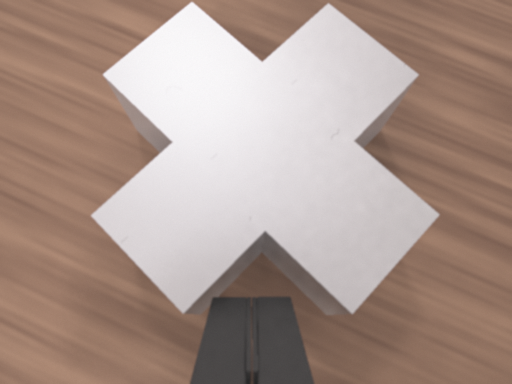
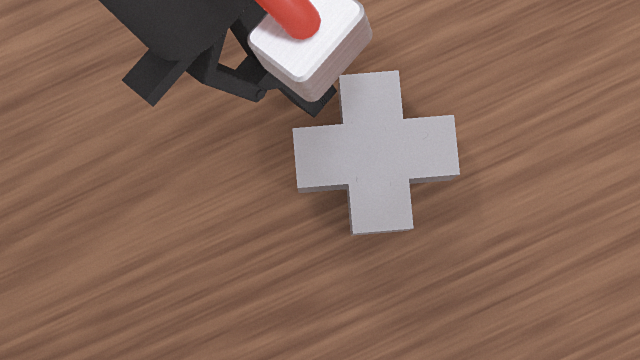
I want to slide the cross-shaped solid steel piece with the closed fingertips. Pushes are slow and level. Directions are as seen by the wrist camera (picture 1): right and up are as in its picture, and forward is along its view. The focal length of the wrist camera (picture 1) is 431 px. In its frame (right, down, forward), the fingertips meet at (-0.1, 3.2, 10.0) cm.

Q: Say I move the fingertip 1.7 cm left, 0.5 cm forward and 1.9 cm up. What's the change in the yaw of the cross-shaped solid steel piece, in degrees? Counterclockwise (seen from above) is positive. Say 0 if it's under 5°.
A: -25

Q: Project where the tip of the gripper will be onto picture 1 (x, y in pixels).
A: (183, 243)

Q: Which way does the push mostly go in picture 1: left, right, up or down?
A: up

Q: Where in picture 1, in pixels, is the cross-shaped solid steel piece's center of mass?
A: (262, 165)

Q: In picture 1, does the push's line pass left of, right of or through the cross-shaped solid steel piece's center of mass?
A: Left of it

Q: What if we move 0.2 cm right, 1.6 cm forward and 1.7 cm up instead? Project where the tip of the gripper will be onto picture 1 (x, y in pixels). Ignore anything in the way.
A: (261, 248)
